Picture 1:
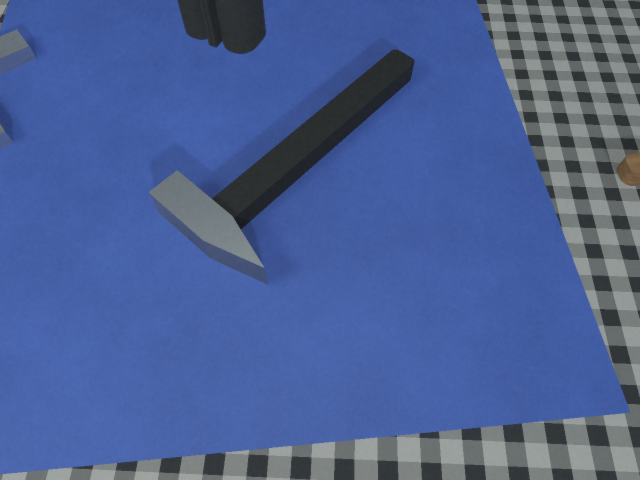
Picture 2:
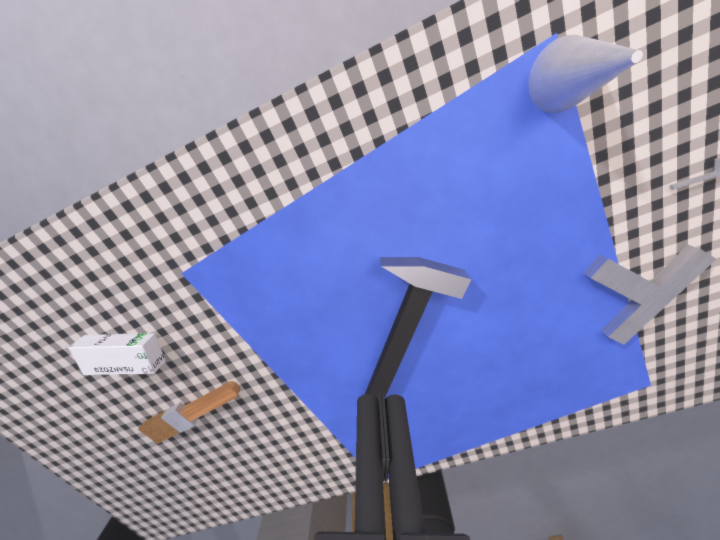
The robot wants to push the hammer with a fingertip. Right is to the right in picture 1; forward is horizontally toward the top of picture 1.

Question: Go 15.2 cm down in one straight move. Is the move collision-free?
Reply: Yes.
